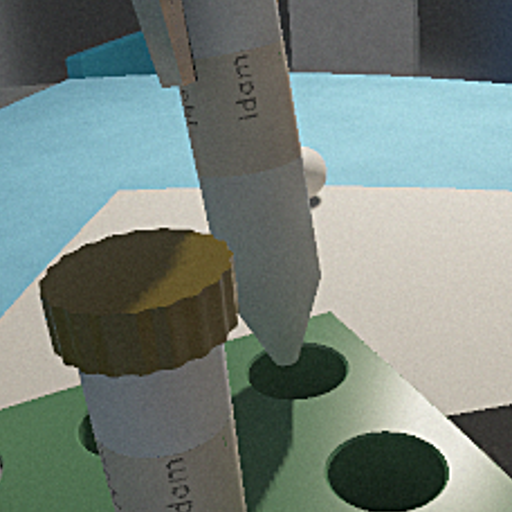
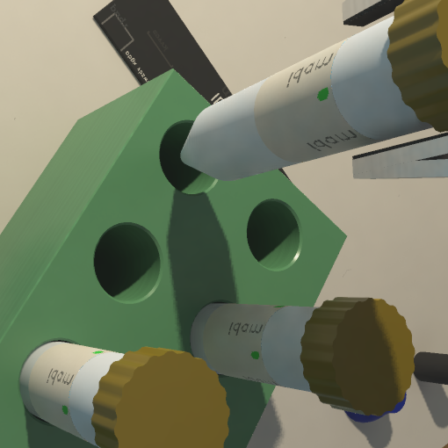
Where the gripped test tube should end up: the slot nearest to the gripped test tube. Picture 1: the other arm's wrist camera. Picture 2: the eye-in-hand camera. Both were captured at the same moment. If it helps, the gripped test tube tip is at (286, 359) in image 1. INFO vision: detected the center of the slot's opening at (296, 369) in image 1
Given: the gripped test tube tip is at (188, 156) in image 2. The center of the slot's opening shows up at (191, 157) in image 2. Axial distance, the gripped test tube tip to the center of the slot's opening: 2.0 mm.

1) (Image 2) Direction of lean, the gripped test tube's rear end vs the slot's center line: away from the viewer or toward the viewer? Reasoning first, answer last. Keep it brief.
Leading end at (188, 156)
50 mm back along its center line: (296, 115)
If it were straight, that would be at (315, 116)
The difference has a component of 16.4 px toward the viewer
At about 3.0 px/mm, that's 16.4 / 3.0 = 5.5 mm
Its rear end leans asin(5.5 / 50) = 6° that way, so its leading end points away from the viewer
Answer: toward
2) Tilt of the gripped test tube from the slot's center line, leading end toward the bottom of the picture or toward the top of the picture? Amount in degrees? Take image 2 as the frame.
2° down
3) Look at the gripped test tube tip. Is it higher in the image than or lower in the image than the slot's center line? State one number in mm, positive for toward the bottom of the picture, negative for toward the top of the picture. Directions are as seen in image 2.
-0.8
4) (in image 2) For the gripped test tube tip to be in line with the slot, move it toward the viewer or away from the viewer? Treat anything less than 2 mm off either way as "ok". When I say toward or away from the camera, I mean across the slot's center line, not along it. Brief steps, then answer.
Image 2: leading end at (188, 156), slot at (191, 157)
Image 1: leading end at (286, 359), slot at (296, 369)
Let g be the gap along the axis, d the offset away from image 2's camera, and s the offset downward in image 2
s ≈ -0.8 mm
In image 2 it looks -0.8 mm out along the axis: 0.63 g + 0.78 d = -0.8
In image 1 it looks 2.4 mm out along the axis: 0.84 g - 0.13 d - 0.53 s = 2.4
Solving: g = 1.9 mm, d = -2.6 mm
Answer: away
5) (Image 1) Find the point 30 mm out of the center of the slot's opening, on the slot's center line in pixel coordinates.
(289, 254)
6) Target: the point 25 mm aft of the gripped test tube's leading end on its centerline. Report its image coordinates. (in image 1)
(268, 263)
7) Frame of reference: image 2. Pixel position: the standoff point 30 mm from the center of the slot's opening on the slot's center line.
(258, 137)
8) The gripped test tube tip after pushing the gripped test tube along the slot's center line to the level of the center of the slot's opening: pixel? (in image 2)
(184, 157)
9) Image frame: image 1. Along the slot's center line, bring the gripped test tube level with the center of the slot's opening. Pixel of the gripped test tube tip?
(287, 366)
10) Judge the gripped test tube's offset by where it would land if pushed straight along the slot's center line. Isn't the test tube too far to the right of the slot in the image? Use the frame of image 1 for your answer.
No
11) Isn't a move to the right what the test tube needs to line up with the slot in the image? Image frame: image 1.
Yes
